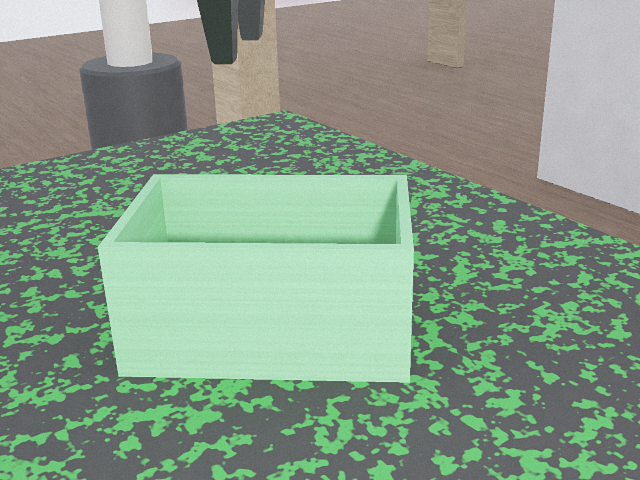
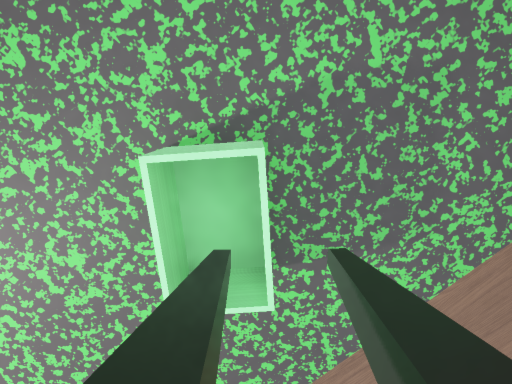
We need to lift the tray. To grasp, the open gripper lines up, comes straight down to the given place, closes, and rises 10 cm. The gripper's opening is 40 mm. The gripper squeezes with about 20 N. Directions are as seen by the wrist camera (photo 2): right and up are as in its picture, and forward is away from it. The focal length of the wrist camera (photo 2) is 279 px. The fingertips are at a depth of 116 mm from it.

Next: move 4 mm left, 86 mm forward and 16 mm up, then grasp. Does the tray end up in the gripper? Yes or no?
Yes

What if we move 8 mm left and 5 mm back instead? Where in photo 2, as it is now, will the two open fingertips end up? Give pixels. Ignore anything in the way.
[209, 259] and [310, 258]

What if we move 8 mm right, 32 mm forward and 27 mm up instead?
[251, 191] and [326, 190]

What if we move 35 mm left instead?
[145, 256] and [242, 255]

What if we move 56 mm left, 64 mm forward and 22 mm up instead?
[153, 199] and [215, 198]
